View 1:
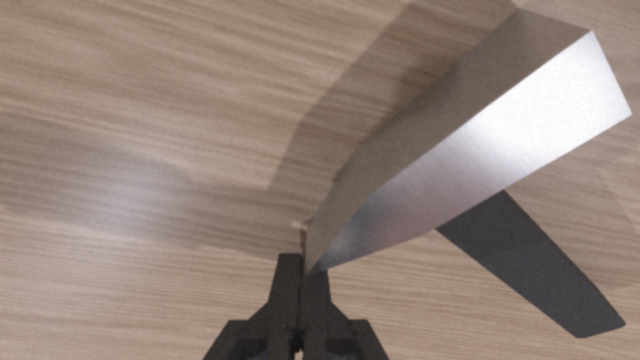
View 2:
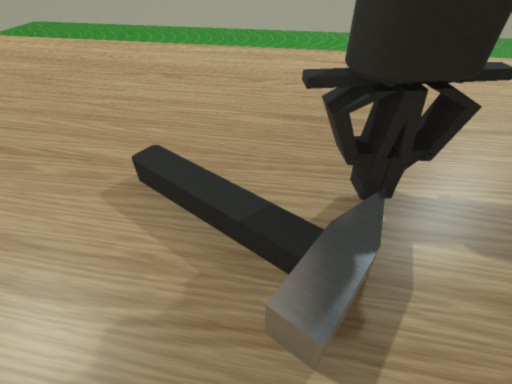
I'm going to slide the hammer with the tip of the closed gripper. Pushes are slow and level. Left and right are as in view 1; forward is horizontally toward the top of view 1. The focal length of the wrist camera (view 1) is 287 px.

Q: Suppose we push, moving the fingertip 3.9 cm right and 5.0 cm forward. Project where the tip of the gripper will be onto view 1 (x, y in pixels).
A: [406, 187]

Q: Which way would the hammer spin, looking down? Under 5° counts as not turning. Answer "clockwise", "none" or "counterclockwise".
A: clockwise

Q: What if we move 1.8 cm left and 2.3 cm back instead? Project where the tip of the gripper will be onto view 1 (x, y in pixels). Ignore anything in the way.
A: [270, 292]
